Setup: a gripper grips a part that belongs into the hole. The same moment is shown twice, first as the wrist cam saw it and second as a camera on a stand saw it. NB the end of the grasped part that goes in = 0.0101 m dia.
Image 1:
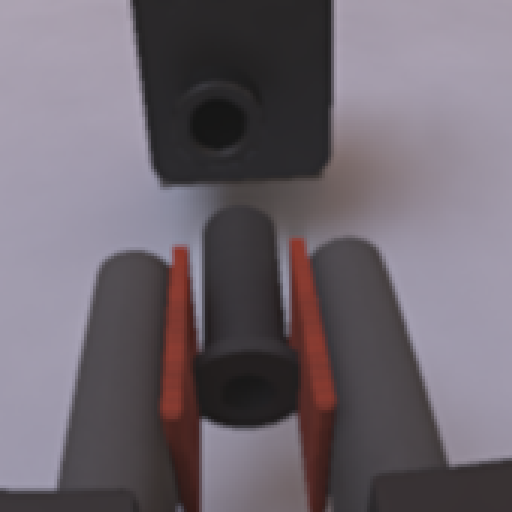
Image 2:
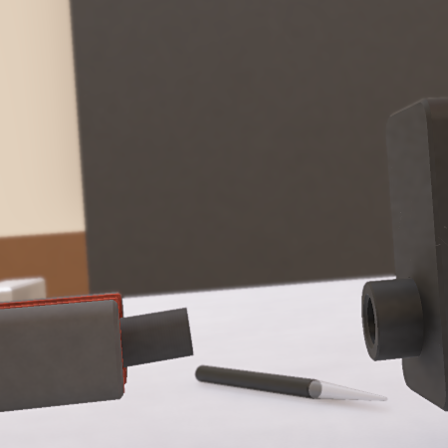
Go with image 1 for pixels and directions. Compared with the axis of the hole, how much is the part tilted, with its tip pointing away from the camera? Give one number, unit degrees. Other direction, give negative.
-4
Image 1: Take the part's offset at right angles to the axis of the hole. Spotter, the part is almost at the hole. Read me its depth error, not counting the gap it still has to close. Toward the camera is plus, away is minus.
+2 mm
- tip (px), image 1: (239, 234)
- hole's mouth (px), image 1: (217, 127)
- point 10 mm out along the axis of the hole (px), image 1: (218, 151)
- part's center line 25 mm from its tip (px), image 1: (246, 377)
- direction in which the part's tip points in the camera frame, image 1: [-0.03, -0.65, 0.76]
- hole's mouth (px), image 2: (369, 321)
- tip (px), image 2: (190, 331)
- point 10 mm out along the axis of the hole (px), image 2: (323, 325)
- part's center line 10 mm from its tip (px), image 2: (140, 339)
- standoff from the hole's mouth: 38 mm
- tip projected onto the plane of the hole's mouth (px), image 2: (371, 314)
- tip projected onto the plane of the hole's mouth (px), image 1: (231, 117)
